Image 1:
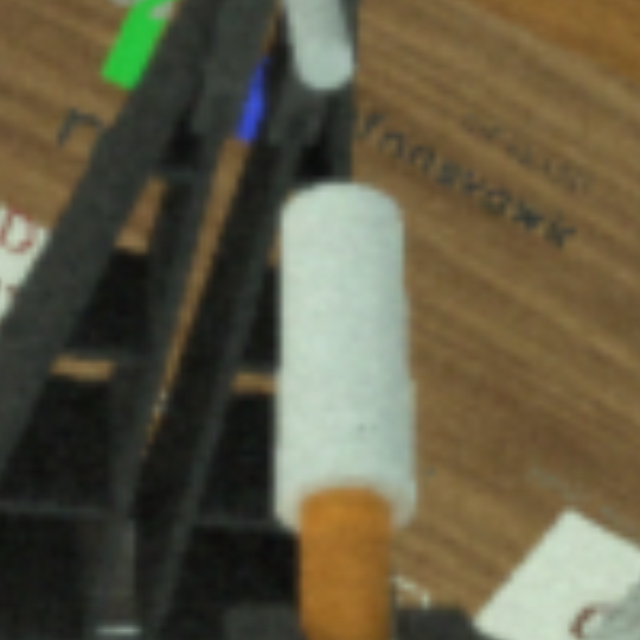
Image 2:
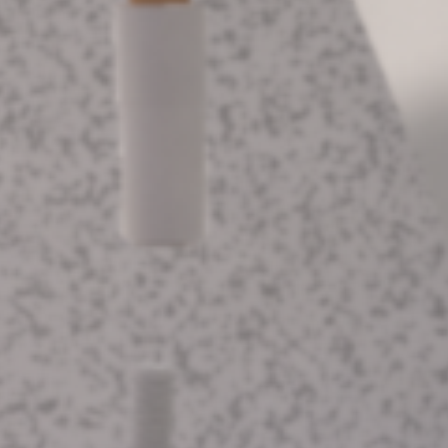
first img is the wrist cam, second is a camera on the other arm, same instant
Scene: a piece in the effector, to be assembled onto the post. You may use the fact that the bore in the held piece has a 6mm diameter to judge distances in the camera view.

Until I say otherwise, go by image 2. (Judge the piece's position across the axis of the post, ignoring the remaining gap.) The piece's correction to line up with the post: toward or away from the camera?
Away
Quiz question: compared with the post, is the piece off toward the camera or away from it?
Toward it
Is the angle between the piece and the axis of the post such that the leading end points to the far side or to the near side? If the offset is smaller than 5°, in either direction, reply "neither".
Far side
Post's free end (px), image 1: (326, 67)
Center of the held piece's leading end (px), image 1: (341, 218)
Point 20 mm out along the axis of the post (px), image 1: (353, 198)
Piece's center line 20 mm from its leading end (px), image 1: (344, 397)
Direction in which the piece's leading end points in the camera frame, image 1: [0.08, -0.89, 0.45]
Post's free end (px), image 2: (154, 365)
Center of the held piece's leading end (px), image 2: (164, 237)
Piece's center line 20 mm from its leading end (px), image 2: (162, 89)
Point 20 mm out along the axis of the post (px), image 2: (157, 222)
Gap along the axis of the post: 18.1 mm
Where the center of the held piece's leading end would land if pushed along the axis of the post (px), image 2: (160, 370)
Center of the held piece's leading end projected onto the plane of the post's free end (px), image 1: (317, 99)
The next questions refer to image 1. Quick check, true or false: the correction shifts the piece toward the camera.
True
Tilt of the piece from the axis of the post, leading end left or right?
Right
